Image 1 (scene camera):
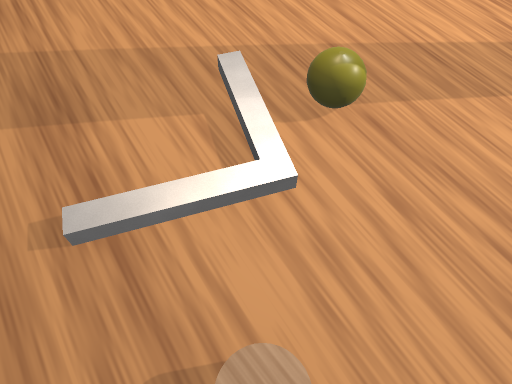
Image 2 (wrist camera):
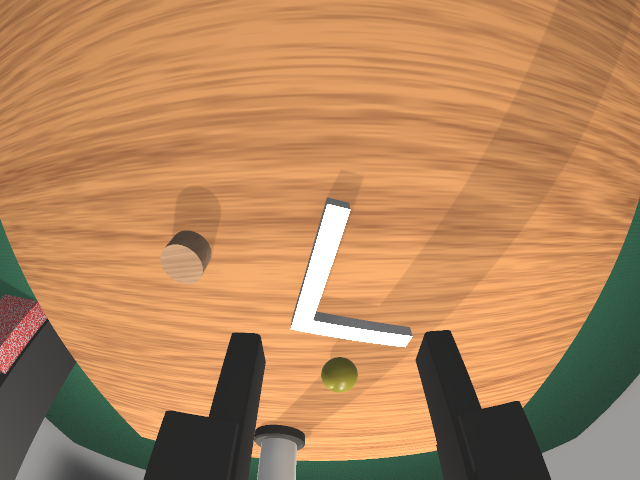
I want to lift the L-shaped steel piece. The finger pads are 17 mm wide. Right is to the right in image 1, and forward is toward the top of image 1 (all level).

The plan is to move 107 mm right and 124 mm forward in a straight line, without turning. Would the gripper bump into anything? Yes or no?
No
